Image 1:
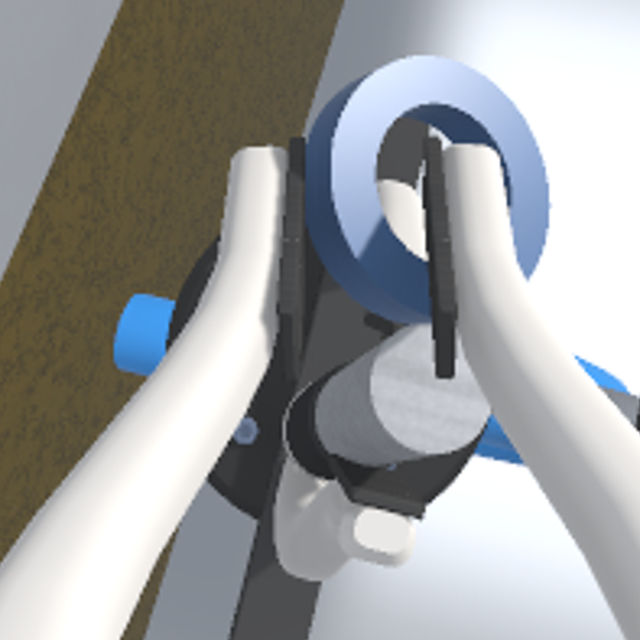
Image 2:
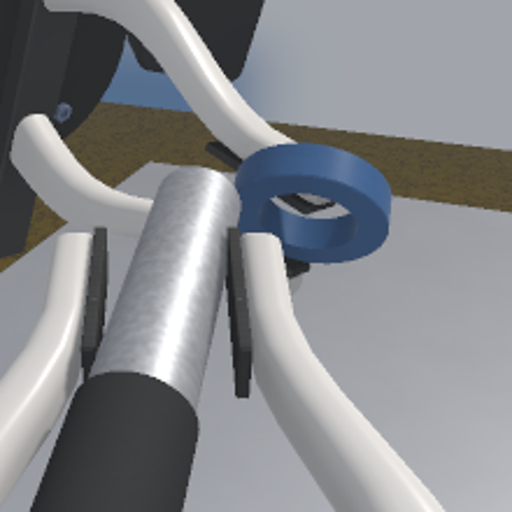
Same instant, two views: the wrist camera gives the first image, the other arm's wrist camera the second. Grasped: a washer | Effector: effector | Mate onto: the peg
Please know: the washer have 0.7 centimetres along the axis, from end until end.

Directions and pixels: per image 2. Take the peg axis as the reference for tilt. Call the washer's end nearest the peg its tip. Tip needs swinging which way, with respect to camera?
Toward the camera.
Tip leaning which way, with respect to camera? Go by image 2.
Away from the camera.
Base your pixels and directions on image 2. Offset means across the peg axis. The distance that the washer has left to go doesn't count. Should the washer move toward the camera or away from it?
toward
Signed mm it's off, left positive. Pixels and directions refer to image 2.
-19.3 mm
